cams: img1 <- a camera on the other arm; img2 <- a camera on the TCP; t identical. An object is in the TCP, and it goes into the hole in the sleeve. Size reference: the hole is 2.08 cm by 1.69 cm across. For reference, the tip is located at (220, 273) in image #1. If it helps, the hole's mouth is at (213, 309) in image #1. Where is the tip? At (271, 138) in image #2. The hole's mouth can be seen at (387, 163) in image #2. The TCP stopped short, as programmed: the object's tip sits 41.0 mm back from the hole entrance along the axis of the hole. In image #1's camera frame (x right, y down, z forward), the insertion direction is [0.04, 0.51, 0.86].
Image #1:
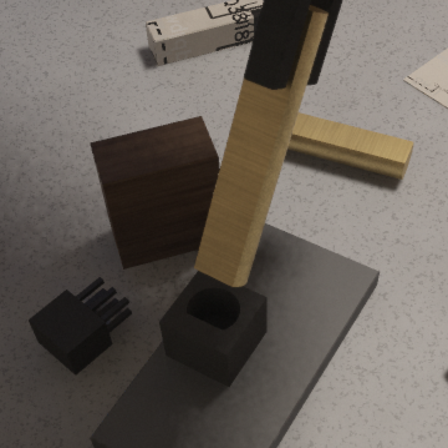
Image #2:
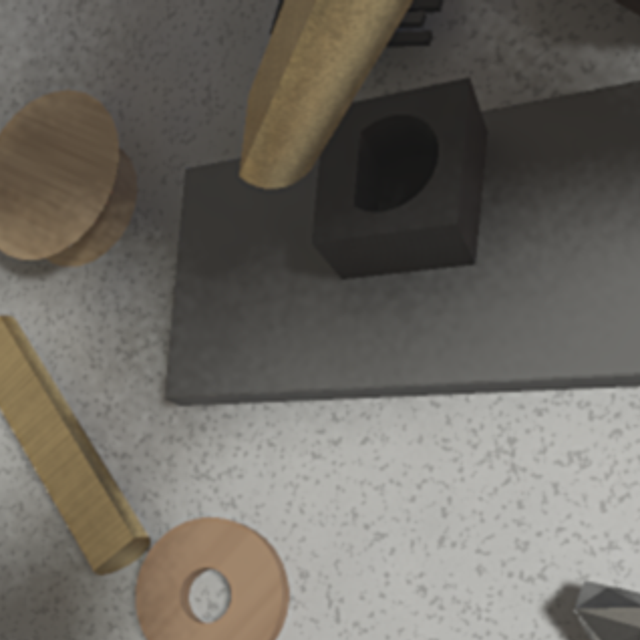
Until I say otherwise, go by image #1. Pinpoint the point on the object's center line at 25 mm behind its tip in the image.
(240, 203)
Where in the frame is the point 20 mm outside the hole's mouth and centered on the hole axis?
(210, 277)
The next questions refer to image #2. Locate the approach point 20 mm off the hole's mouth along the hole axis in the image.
(363, 118)
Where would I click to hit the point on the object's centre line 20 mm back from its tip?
(299, 79)
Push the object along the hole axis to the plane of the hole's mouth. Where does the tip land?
(335, 224)
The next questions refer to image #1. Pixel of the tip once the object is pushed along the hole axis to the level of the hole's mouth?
(226, 341)
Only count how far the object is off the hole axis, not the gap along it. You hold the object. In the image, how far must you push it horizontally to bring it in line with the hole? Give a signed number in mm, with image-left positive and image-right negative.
+3.8 mm
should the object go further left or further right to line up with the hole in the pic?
further left
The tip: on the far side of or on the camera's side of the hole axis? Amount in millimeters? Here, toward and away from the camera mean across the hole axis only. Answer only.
15.0 mm to the camera's side
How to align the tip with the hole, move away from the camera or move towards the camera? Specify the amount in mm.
15.0 mm away
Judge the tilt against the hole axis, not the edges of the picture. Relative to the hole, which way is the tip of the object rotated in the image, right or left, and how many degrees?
Left, 19 degrees
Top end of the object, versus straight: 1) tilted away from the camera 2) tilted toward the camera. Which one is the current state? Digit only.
1
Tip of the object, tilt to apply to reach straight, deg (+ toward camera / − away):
-27°
